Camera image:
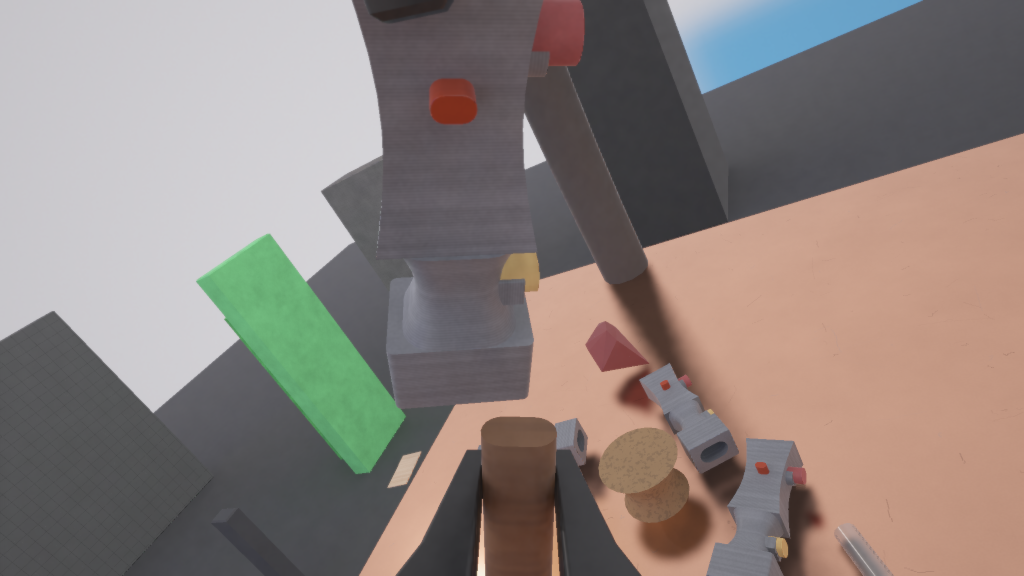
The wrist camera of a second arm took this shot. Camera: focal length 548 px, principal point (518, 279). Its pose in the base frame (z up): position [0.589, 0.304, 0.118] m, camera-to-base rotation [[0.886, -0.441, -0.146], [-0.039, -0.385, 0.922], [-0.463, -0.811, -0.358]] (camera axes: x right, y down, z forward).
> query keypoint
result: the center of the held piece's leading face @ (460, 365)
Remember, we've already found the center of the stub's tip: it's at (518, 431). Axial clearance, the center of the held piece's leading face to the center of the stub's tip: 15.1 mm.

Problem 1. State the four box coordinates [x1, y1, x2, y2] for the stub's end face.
[480, 416, 556, 447]
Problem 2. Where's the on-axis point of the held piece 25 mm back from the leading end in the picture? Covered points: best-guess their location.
(457, 278)
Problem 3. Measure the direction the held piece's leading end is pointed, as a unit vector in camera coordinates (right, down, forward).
[-0.05, 0.74, 0.67]
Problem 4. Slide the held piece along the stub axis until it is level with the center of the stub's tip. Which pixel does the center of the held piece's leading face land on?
(463, 423)
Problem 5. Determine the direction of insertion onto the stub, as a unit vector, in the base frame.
[-0.46, 0.00, -0.89]
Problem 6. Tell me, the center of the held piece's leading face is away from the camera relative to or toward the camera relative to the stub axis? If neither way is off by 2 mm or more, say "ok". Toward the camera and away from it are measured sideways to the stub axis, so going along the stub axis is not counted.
away
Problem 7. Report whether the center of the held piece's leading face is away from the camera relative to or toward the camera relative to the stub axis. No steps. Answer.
away
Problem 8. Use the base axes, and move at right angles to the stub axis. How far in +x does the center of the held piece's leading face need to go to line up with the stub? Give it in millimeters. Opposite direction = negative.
11
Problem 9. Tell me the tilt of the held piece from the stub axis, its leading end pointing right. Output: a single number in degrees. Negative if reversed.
-1
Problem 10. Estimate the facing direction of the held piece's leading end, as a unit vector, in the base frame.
[-0.47, 0.34, -0.82]
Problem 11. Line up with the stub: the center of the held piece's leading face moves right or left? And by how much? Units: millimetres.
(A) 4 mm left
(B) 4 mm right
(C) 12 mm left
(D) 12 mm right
D
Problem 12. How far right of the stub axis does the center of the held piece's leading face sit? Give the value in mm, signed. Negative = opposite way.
-12
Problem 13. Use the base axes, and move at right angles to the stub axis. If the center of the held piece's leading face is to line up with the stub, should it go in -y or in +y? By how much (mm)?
3 mm -y
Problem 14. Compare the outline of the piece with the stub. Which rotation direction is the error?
Counterclockwise
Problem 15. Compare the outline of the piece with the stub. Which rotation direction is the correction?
Clockwise
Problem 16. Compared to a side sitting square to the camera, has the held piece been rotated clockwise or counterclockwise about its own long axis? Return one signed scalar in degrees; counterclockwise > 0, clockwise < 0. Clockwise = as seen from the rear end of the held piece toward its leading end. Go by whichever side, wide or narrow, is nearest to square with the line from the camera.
1
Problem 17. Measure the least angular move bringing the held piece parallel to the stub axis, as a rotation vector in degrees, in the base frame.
[-17, -2, 9]
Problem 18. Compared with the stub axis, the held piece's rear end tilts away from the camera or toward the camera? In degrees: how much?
20 deg toward
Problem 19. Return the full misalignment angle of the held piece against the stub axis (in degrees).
20
